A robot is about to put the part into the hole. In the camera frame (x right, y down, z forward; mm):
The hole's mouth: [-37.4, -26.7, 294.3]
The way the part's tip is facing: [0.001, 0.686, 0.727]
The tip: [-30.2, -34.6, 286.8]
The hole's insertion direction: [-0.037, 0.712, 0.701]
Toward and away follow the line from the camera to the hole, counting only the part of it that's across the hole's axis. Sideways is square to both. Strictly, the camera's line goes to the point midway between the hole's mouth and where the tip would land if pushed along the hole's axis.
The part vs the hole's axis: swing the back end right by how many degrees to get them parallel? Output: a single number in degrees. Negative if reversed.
2
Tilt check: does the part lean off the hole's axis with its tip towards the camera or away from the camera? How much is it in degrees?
Away, 2 deg
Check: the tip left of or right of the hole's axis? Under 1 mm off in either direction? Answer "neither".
Right
